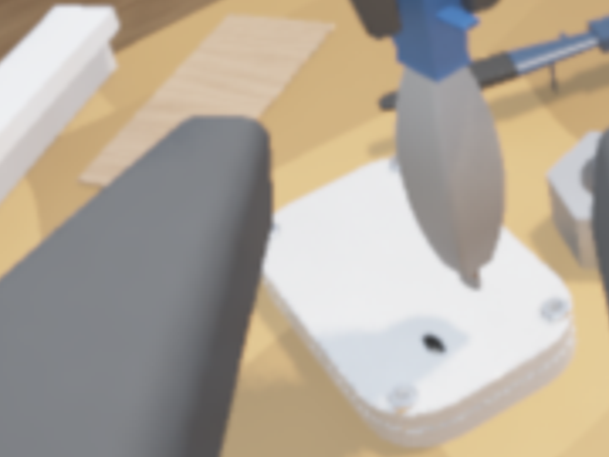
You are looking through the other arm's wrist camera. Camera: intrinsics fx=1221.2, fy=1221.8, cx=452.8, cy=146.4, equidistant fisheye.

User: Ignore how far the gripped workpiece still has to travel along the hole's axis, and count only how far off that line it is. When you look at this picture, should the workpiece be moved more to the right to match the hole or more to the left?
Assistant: left
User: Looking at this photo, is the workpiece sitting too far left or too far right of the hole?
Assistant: It's sitting too far right.
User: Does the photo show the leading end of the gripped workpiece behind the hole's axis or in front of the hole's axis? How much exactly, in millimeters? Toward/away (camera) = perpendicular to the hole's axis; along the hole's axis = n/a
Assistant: behind, 2 mm
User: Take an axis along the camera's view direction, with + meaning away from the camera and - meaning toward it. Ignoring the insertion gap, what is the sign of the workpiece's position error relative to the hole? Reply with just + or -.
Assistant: +
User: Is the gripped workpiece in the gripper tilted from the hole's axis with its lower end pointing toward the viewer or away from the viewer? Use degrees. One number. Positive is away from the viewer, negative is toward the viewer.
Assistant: -2
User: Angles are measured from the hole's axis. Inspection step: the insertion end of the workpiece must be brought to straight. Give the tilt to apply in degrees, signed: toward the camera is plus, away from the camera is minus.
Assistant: -2°
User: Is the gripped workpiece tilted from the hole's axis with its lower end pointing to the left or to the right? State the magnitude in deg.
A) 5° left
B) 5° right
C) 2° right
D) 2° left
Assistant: D
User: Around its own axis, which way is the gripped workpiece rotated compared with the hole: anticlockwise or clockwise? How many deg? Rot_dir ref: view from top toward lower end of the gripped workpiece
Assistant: Can't tell exactly from this view: probably between 4° clockwise and 31° anticlockwise. I'd look again from closer, or from another side.
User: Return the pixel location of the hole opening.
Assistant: (433, 344)
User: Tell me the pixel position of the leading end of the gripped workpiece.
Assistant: (470, 283)
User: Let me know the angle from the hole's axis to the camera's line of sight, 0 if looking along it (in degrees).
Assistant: 43°
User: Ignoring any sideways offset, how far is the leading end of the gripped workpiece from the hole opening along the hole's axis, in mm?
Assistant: 10 mm
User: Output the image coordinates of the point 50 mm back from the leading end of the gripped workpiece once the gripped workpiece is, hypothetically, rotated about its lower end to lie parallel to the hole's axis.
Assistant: (418, 38)
